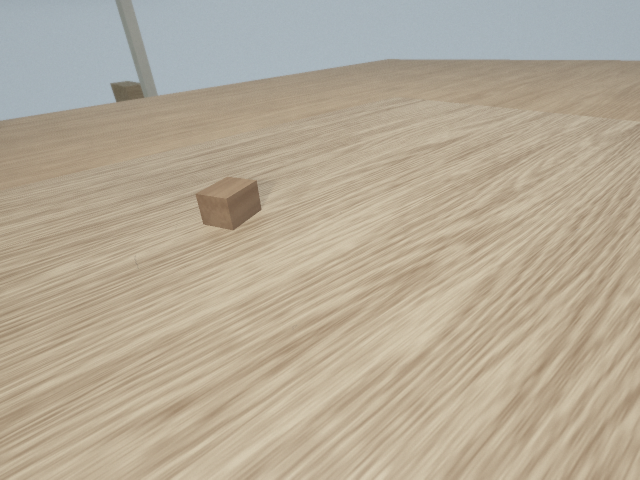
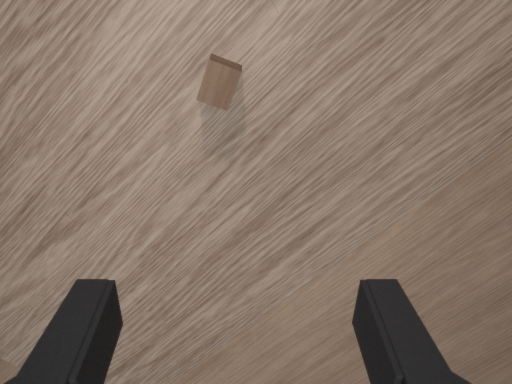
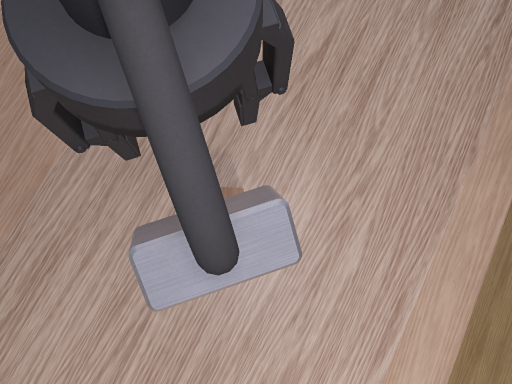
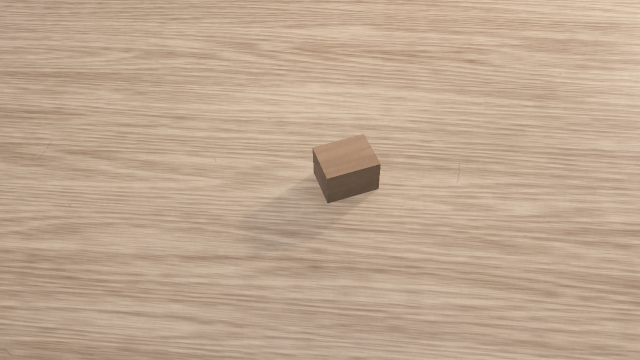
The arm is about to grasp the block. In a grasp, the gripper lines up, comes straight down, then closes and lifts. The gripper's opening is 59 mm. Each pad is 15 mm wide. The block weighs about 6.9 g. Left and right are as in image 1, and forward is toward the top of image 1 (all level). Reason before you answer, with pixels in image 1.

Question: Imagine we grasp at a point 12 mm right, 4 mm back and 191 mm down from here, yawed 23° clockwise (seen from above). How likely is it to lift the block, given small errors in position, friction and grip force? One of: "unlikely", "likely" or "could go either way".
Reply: Open fingertips: [189, 184] and [266, 198]
Their height above the table: 16 mm
Way in: clear.
The fingers overlap it by 3 mm from their tips.
Width at the pads: 21 mm
Once gripped, the pads press on it head-on.
Weight: about 6.9 g
Center of mass: [230, 202], 0 mm horizontally from the middle of where it's gripped
The pads can hold that.
Answer: likely
